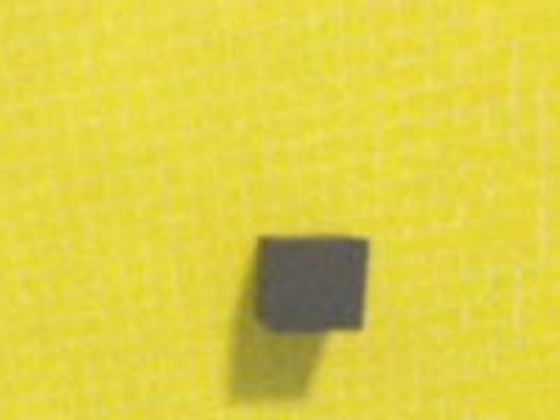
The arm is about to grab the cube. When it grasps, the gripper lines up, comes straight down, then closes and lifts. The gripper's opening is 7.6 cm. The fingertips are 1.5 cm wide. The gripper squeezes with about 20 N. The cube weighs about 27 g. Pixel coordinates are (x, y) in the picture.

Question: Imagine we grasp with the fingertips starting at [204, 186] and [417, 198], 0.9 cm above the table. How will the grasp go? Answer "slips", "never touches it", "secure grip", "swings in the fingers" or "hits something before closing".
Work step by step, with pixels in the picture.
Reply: Way in: clear.
Between the pads: nothing. They close 0.7 cm to the side of it.
Answer: never touches it
